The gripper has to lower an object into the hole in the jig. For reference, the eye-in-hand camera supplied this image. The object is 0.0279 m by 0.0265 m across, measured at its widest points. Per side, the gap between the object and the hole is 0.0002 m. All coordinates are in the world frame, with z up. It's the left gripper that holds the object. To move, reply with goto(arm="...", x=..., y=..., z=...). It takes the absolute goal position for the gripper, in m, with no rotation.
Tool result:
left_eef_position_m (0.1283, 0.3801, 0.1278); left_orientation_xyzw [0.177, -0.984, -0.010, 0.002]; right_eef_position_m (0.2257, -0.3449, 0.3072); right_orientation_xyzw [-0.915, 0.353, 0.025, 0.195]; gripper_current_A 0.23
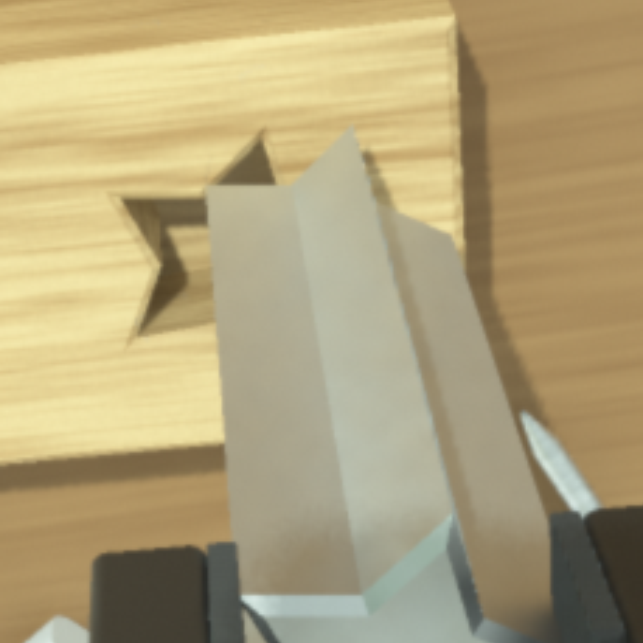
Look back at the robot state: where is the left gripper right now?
(0.1283, 0.3801, 0.1278)
